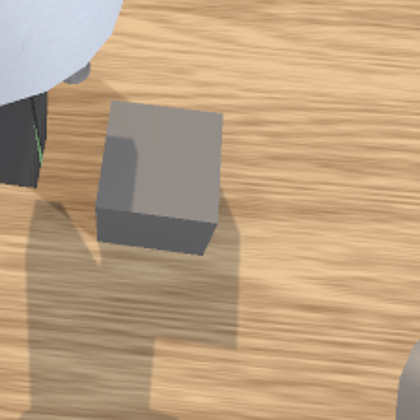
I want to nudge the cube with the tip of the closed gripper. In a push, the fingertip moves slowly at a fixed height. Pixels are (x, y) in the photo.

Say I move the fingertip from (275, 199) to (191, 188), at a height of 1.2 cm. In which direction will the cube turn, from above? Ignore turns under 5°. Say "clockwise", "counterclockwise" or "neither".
neither

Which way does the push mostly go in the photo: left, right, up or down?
left
